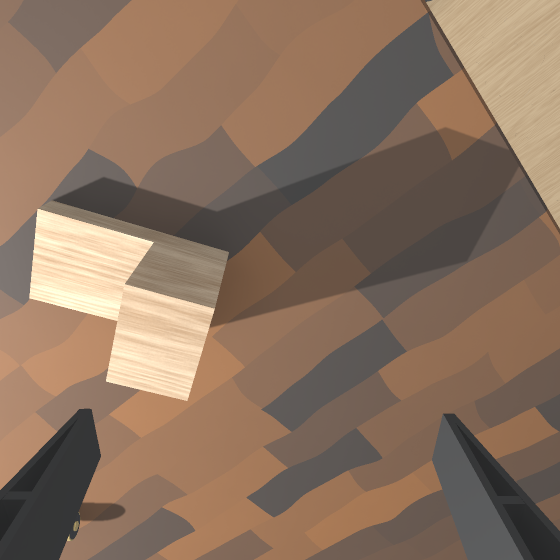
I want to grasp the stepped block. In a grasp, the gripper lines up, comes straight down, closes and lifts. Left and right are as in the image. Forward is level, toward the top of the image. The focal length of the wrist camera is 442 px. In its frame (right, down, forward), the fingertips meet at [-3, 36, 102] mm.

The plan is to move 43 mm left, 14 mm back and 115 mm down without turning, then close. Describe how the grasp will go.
It's held firmly, and lifts cleanly.

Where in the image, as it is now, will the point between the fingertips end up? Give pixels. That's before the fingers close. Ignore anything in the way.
[183, 277]

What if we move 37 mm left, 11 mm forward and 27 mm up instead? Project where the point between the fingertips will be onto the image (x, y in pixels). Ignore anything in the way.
[39, 506]
